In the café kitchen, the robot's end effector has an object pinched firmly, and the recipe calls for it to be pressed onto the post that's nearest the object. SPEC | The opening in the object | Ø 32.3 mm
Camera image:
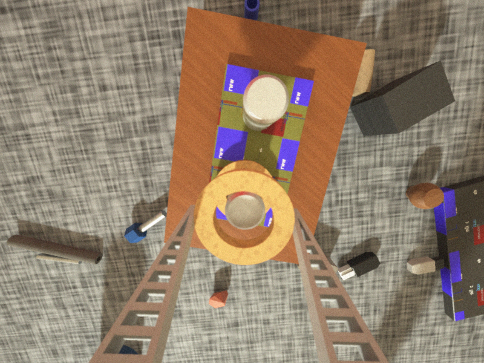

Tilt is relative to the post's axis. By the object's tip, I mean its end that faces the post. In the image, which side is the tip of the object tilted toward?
Right

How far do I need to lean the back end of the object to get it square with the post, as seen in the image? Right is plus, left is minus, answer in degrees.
3°

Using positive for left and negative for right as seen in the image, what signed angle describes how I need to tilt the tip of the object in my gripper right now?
3°
